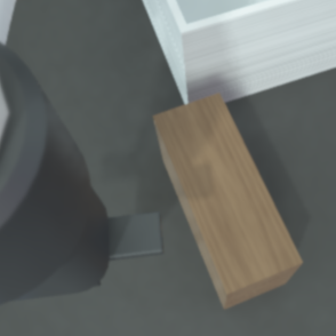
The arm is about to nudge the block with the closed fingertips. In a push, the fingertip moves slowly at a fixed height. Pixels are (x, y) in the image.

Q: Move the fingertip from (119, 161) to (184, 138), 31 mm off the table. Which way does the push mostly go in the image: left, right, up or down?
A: right

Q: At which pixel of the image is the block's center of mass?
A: (221, 203)

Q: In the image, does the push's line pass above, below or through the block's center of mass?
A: Above it

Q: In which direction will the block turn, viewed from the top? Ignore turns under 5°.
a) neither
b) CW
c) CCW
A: b
